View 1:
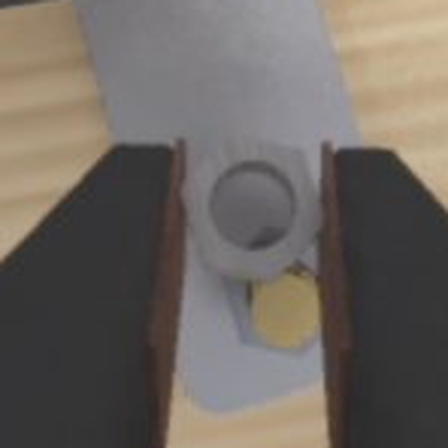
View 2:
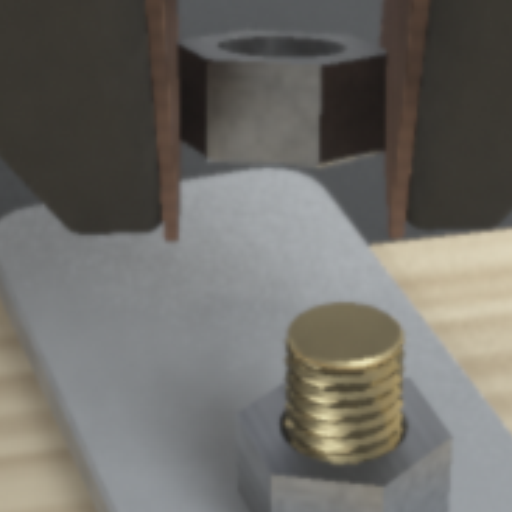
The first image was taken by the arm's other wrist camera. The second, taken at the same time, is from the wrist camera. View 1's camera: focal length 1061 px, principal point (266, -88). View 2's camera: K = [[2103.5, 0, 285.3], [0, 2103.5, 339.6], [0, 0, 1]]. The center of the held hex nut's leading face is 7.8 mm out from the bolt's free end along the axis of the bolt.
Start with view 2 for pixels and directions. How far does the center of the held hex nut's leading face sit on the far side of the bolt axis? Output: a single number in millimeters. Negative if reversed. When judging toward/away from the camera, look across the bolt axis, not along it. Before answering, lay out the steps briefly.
View 2: leading end at (280, 146), bolt at (344, 331)
View 1: leading end at (250, 214), bolt at (285, 309)
Let g be the gap along the axis, d the offset away from view 2's camera, and s the offset to the right in view 2
s ≈ -4.4 mm
In view 2 it looks 12.5 mm out along the axis: 0.84 g + 0.54 d + 0.01 s = 12.5
In view 1 it looks -9.7 mm out along the axis: 0.21 g - 0.96 d + 0.18 s = -9.7
Solving: g = 7.9 mm, d = 11.0 mm
Answer: 11.0

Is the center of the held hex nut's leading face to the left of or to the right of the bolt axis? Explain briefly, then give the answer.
Leading end at (280, 146), bolt at (344, 331)
Gap along the axis ≈ 7.8 mm
Pushed straight on, it lands at (280, 246)
Its miss has a component of 64.8 px to the left
Scale that way ≈ 14.75 px/mm
Offset = 64.8 / 14.75 = 4.4 mm
Answer: left

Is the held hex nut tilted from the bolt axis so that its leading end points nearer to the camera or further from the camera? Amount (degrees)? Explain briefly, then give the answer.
If it were straight, the held hex nut would be seen about 62° from end-on
It's seen about 78° from end-on
Its tail end leans 78 - 62 = 16° further from the camera, so its leading end points nearer to the camera
Answer: nearer, 16°

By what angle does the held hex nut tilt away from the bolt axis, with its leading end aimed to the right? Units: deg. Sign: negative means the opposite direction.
-1

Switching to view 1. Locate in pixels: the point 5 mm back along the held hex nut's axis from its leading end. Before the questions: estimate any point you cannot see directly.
(252, 207)

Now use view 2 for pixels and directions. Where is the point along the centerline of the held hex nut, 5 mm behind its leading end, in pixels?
(281, 73)

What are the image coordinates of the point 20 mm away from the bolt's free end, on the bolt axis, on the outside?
(349, 52)

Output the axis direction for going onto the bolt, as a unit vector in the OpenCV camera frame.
[0.00, 0.84, 0.54]

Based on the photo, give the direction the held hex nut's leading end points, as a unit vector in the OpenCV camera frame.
[-0.02, 0.96, 0.29]

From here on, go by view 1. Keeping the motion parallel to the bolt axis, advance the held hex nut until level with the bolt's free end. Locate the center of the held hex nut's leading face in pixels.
(251, 205)

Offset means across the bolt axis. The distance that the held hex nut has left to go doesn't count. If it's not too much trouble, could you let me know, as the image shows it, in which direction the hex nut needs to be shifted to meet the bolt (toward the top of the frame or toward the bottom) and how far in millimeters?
Toward the bottom of the frame, 11.2 mm

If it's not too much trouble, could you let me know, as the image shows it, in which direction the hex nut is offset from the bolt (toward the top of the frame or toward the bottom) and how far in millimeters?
Toward the top of the frame, 11.2 mm

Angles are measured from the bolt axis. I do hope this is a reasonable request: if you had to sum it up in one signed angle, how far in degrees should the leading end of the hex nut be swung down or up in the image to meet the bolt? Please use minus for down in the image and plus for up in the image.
+16°

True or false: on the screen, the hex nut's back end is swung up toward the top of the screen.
True
